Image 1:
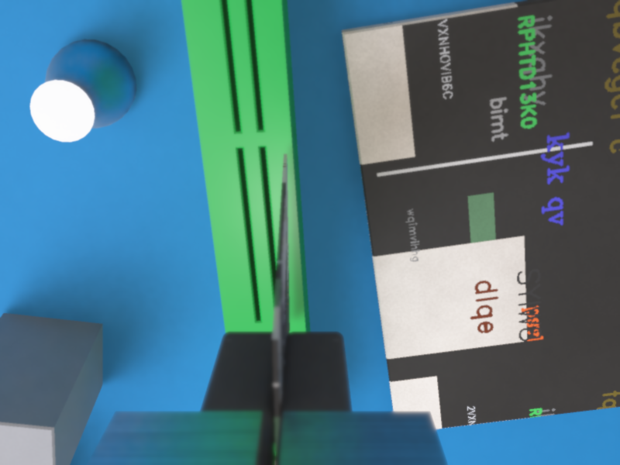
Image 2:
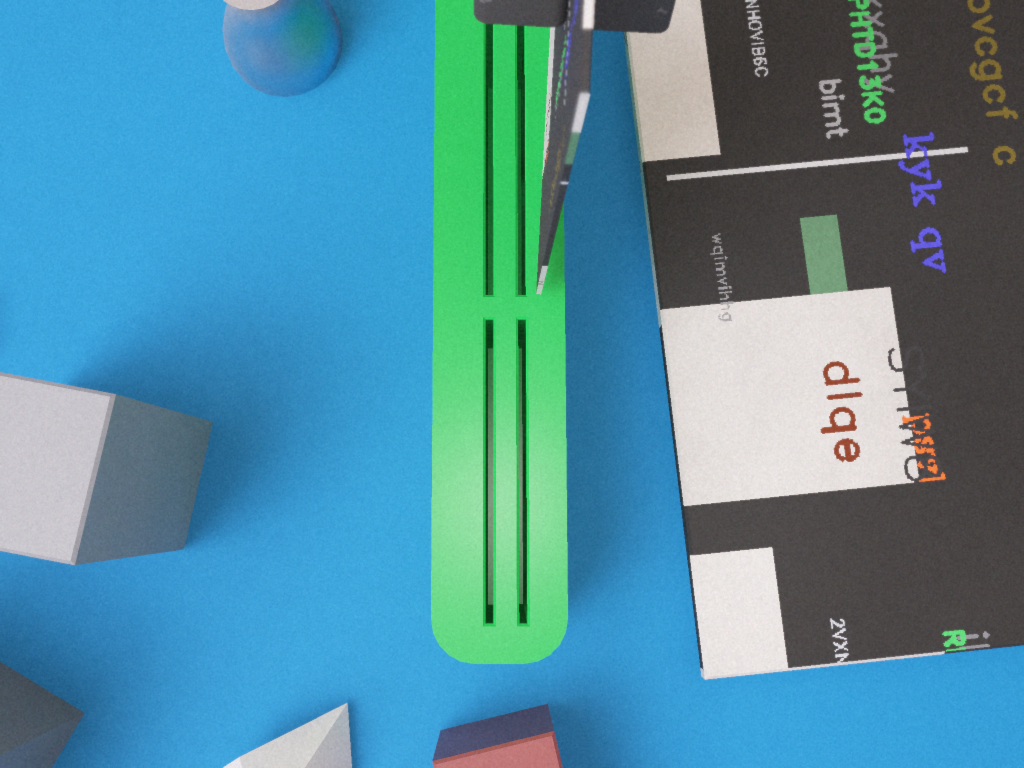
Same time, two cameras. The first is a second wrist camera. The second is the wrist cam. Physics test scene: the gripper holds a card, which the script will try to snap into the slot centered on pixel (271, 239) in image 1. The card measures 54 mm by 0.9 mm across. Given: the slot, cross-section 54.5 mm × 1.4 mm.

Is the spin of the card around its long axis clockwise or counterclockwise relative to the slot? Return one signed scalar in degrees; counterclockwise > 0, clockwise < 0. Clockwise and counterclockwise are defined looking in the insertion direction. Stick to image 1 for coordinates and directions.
-3
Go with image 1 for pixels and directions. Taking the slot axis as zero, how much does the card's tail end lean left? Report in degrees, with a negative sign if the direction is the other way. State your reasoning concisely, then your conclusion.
Tip at (286, 245)
50 mm back along its center line: (283, 349)
If it were straight, that would be at (280, 351)
The difference has a component of 2.7 px right
At about 4.65 px/mm, that's 2.7 / 4.65 = 0.6 mm
Its tail end leans asin(0.6 / 50) = 1° that way, so its tip points left
Answer: -1
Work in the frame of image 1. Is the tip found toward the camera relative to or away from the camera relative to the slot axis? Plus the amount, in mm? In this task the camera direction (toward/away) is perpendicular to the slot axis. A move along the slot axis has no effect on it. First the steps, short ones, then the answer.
Image 1: tip at (286, 245), slot at (271, 239)
Image 2: tip at (546, 150), slot at (521, 151)
Let g be the gap along the axis, d the offset away from image 1's camera, and s the offset to the right in image 1
s ≈ 4.6 mm
In image 1 it looks 1.3 mm out along the axis: 0.45 g + 0.89 d - 0.02 s = 1.3
In image 2 it looks 0.3 mm out along the axis: 0.35 g - 0.93 d - 0.09 s = 0.3
Solving: g = 2.6 mm, d = 0.2 mm
Answer: Away, 0.2 mm
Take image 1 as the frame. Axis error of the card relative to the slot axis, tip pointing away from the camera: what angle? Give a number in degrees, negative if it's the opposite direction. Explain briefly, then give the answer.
Tip at (286, 245)
50 mm back along its center line: (283, 349)
If it were straight, that would be at (280, 351)
The difference has a component of 2.2 px toward the camera
At about 3.83 px/mm, that's 2.2 / 3.83 = 0.6 mm
Its tail end leans asin(0.6 / 50) = 1° that way, so its tip points away from the camera
Answer: 1
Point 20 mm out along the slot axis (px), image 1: (267, 274)
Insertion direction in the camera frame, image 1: [0.00, -0.44, 0.90]
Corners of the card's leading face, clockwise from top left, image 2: (550, 19), (555, 20), (541, 287), (536, 286)
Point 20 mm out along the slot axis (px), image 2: (523, 108)
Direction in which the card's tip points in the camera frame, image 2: [-0.02, 0.13, 0.99]
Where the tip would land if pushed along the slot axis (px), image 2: (545, 156)
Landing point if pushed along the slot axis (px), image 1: (287, 241)
